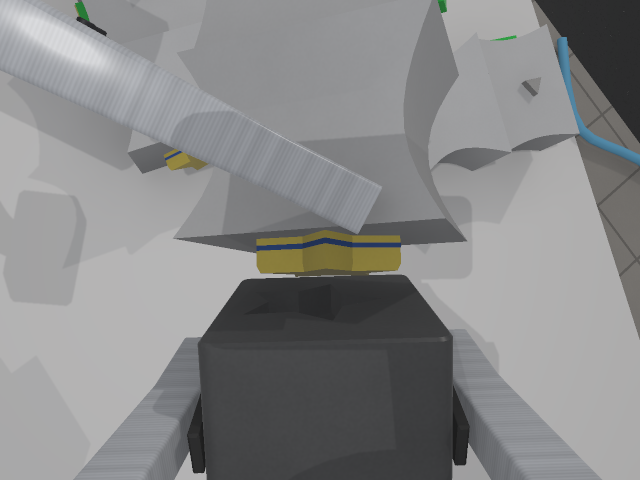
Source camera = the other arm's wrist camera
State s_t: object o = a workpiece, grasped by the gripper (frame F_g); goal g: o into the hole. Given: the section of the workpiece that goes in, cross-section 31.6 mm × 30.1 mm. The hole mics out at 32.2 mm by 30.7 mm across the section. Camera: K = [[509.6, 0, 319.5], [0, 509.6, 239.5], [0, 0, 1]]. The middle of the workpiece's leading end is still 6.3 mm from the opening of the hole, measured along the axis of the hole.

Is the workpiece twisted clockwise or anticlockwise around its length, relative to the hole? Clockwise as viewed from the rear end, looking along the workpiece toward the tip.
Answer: Clockwise
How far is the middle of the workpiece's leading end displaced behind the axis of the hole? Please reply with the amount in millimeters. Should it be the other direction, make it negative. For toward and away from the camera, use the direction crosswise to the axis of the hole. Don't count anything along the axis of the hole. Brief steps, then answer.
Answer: Tip at (329, 273), hole at (308, 300)
Gap along the axis ≈ 6.3 mm
Pushed straight in, it lands at (330, 300)
Its miss has a component of 0.1 px toward the viewer
Scale that way ≈ 1.12 px/mm
Offset = 0.1 / 1.12 = 0.1 mm
Final answer: -0.1
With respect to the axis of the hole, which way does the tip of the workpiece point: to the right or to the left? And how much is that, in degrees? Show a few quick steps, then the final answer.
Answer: Tip at (329, 273)
50 mm back along its center line: (325, 65)
If it were straight, that would be at (322, 44)
The difference has a component of 3.6 px to the right
At about 4.4 px/mm, that's 3.6 / 4.4 = 0.8 mm
Its rear end leans asin(0.8 / 50) = 1° that way, so its tip points to the left
Final answer: 1° left
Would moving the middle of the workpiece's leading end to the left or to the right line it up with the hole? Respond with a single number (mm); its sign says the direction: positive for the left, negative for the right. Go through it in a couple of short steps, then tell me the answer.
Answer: Tip at (329, 273), hole at (308, 300)
Gap along the axis ≈ 6.3 mm
Pushed straight in, it lands at (330, 300)
Its miss has a component of 21.3 px to the right
Scale that way ≈ 4.35 px/mm
Offset = 21.3 / 4.35 = 4.9 mm
Final answer: 4.9
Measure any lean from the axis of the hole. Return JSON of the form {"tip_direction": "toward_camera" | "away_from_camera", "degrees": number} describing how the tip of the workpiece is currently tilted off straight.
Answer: {"tip_direction": "toward_camera", "degrees": 15}
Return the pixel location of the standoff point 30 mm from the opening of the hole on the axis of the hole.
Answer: (304, 168)
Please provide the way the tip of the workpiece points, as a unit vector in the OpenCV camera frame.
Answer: [0.02, 0.99, -0.12]
